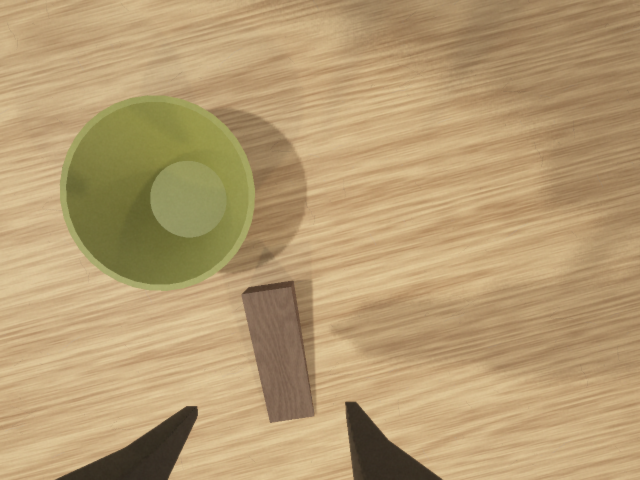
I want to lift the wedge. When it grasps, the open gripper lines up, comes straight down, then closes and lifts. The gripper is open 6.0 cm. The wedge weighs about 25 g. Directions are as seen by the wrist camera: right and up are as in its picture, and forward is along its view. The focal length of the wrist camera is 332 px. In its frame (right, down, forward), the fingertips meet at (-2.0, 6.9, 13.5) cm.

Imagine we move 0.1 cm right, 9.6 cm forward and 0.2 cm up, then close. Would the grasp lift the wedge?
Yes

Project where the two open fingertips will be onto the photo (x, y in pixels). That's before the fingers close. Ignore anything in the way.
(250, 336) and (336, 334)
